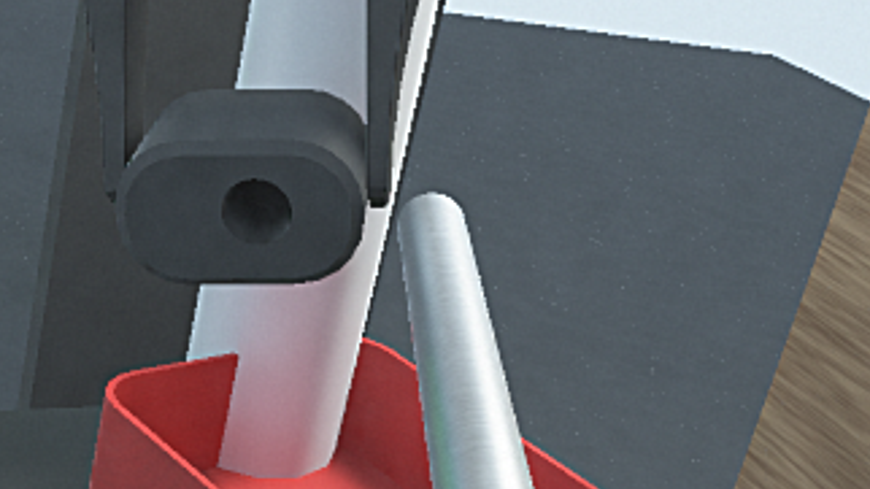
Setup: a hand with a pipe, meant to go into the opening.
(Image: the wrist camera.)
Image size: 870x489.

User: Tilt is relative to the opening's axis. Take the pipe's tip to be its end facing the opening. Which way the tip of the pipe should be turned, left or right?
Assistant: It should be turned to the right.
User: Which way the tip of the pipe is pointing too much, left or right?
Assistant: It points too much to the left.
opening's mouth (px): (256, 212)
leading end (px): (430, 225)
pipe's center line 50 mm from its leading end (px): (473, 442)
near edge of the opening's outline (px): (261, 179)
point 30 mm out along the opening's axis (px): (218, 321)
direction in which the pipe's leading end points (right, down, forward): [-0.10, -0.38, 0.92]
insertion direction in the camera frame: [-0.01, -0.38, 0.92]
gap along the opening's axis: 2.5 mm
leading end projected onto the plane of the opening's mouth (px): (431, 217)
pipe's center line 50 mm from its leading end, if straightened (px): (424, 443)
